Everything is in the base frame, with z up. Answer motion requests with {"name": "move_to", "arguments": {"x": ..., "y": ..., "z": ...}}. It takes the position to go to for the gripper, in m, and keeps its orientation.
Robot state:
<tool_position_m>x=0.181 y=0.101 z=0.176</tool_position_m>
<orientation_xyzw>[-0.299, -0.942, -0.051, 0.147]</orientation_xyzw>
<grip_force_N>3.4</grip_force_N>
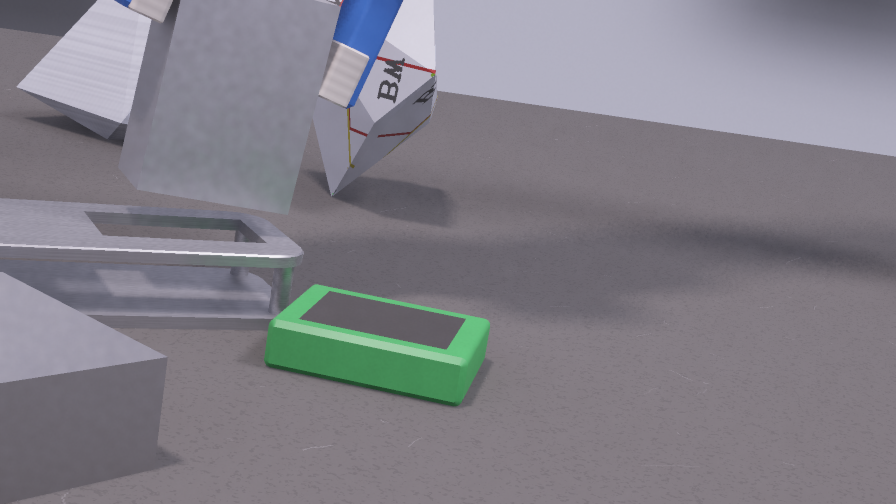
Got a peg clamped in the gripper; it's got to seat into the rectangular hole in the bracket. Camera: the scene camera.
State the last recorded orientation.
[-0.299, -0.942, -0.051, 0.147]

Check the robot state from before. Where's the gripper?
x=0.181 y=0.101 z=0.176

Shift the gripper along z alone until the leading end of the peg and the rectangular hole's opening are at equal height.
{"name": "move_to", "arguments": {"x": 0.181, "y": 0.101, "z": 0.167}}
